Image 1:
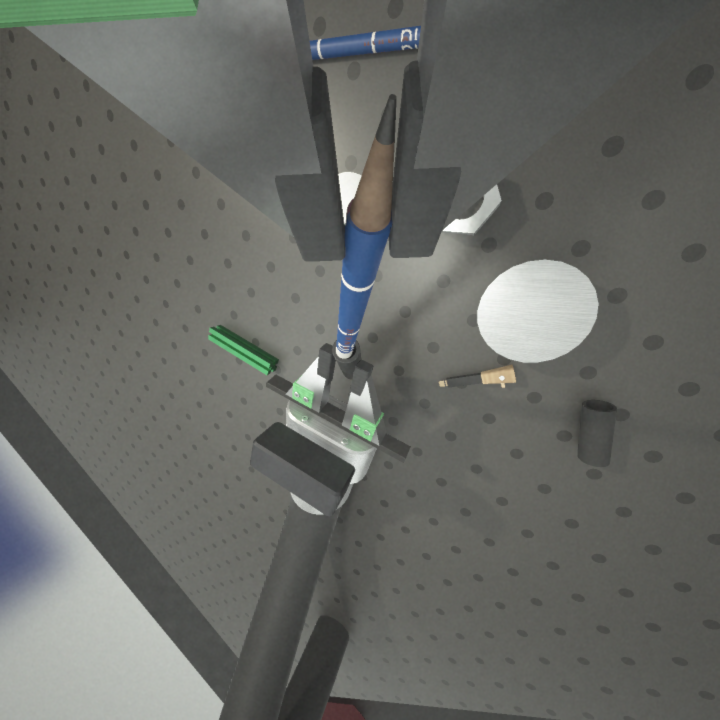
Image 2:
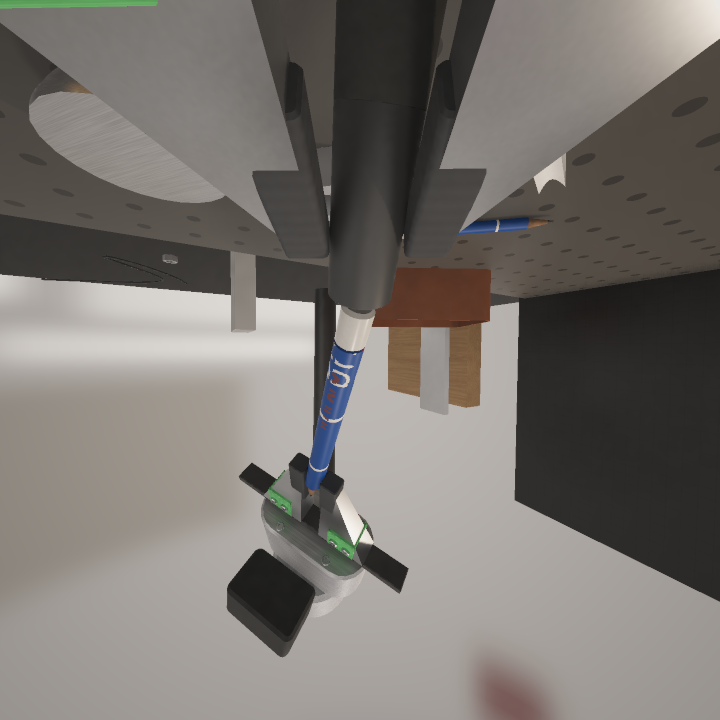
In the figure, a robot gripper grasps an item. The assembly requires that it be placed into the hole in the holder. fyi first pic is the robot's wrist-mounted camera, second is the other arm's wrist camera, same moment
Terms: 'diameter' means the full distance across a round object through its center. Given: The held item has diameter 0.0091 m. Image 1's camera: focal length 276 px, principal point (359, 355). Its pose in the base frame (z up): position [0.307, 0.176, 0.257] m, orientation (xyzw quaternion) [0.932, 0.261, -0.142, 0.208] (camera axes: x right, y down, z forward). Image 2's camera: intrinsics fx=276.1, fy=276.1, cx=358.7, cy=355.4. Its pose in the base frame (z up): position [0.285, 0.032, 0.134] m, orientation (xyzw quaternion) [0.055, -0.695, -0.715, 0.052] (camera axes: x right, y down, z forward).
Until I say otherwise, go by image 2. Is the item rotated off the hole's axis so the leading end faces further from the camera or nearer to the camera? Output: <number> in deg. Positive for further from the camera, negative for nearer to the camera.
-3
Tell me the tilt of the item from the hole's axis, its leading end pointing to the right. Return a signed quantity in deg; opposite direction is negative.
7
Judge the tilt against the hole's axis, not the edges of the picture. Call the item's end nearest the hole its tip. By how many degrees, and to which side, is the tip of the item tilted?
7° to the right
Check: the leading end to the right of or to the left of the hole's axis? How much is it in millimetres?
0 mm
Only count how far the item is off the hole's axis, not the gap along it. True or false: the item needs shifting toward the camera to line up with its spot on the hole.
False
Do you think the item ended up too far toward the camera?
Yes
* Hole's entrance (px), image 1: (346, 349)
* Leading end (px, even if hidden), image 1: (344, 351)
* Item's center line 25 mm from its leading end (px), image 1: (346, 338)
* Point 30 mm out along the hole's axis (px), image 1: (341, 333)
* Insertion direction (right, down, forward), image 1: [0.03, 0.23, 0.97]
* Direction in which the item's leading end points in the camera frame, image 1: [-0.10, 0.22, 0.97]
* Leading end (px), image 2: (359, 305)
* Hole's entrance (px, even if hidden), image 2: (359, 294)
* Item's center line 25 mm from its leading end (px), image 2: (342, 372)
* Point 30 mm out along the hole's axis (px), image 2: (350, 378)
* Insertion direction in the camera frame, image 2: [0.10, -0.77, -0.63]
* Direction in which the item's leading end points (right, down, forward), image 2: [0.21, -0.72, -0.66]
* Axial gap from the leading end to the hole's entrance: 2 mm
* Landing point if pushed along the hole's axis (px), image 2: (360, 298)
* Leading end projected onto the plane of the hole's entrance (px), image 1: (344, 352)
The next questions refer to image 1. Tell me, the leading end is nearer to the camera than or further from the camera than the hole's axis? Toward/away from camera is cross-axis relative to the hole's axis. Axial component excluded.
Nearer
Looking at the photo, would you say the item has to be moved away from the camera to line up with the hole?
Yes
